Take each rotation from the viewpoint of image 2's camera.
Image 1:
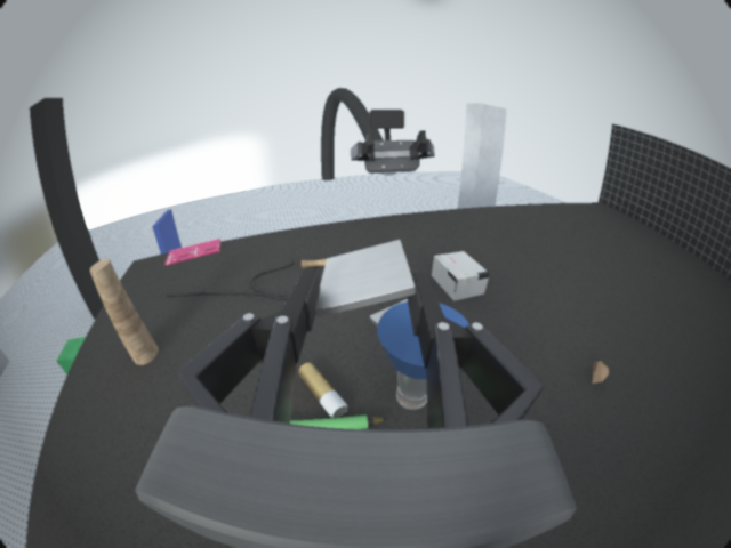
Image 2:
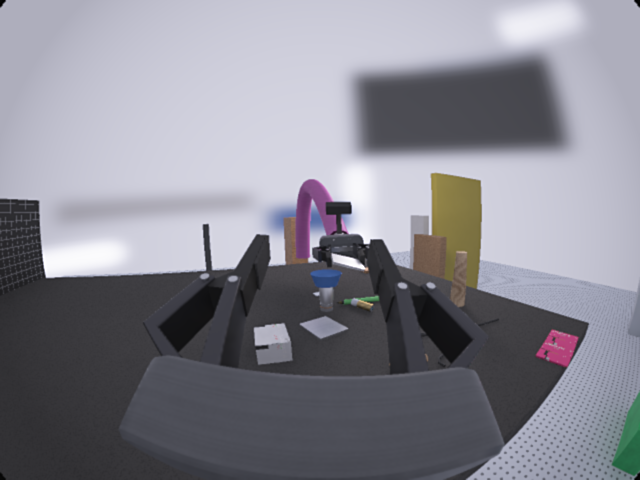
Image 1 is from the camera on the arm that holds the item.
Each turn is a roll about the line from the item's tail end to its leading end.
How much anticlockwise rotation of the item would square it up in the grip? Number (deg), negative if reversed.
+17.9
